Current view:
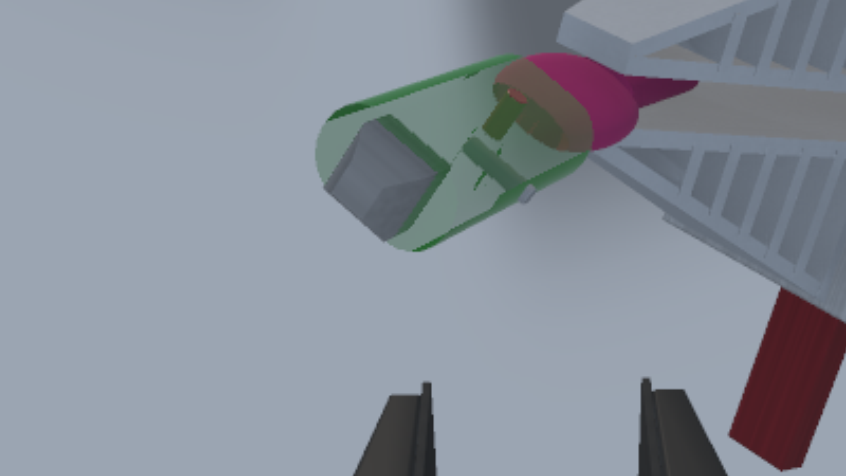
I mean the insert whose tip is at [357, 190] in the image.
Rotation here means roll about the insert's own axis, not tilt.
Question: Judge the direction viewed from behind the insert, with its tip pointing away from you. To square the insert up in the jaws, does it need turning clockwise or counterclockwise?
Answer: Clockwise
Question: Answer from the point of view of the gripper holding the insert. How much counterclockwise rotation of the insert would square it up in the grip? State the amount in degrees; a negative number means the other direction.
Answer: -20.9
